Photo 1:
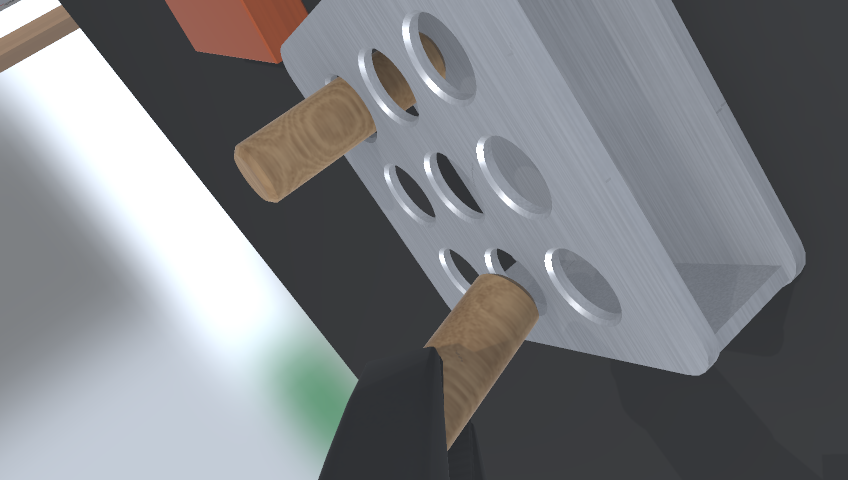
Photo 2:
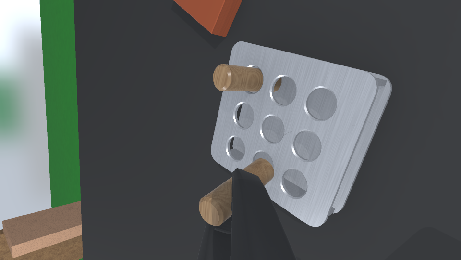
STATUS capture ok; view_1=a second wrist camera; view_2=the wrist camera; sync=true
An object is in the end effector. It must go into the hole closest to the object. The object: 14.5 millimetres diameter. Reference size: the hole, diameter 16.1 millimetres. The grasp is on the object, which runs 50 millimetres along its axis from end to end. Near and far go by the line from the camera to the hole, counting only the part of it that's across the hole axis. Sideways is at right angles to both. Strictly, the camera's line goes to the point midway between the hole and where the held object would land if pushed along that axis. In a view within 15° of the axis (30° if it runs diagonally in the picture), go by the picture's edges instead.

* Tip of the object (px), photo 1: (510, 294)
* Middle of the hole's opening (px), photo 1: (515, 282)
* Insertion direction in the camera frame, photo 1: [0.74, -0.59, 0.32]
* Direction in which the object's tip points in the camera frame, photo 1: [0.58, -0.69, 0.44]
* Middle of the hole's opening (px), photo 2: (261, 164)
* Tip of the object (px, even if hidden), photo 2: (264, 169)
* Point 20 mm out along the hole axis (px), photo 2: (239, 170)
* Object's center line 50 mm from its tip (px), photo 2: (209, 212)
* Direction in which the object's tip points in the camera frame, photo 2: [0.57, -0.28, 0.77]
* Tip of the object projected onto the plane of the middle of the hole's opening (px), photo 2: (269, 167)
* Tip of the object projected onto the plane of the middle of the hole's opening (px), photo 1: (527, 280)
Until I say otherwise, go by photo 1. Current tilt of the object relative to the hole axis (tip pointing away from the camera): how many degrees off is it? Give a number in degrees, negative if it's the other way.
+7
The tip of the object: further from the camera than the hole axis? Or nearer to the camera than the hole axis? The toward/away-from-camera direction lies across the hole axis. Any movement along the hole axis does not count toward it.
Nearer
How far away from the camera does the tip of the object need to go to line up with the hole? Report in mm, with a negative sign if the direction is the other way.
+6
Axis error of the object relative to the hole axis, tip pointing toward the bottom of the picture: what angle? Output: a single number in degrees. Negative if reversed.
-11
